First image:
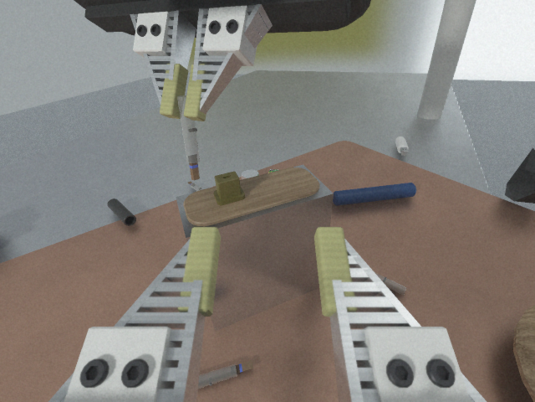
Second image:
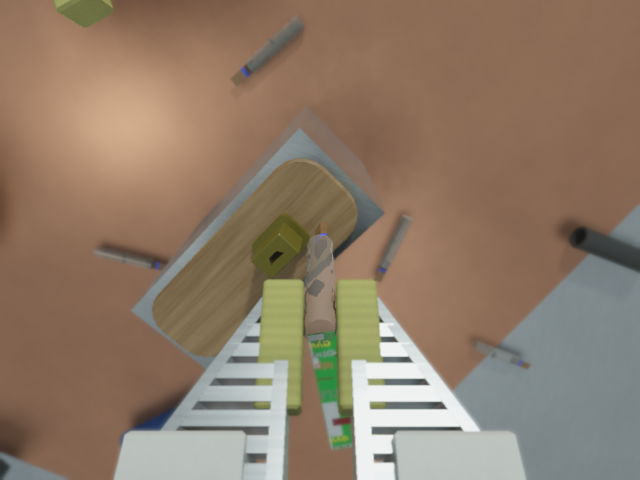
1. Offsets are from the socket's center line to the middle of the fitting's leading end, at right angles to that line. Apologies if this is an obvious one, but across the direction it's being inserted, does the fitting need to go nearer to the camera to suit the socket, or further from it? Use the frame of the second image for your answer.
further
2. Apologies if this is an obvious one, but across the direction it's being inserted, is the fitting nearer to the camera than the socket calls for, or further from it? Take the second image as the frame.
nearer
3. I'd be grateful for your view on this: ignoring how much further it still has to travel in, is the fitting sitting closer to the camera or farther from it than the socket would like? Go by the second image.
closer
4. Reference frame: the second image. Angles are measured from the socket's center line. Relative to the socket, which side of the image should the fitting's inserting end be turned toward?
Right
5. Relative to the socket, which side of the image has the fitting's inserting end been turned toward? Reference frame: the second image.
Left
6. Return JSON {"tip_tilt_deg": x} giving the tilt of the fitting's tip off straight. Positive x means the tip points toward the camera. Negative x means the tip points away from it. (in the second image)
{"tip_tilt_deg": 9}
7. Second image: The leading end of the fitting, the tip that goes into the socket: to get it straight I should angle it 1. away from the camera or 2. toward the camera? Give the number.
1
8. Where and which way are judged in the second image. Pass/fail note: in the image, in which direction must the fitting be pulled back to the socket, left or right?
Left
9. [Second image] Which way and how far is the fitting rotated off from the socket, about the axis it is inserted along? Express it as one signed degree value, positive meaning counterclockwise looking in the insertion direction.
+13°
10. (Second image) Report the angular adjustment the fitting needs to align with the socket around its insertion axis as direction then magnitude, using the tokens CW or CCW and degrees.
CW 13
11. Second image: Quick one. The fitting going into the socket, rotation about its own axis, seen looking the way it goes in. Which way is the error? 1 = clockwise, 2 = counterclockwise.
2
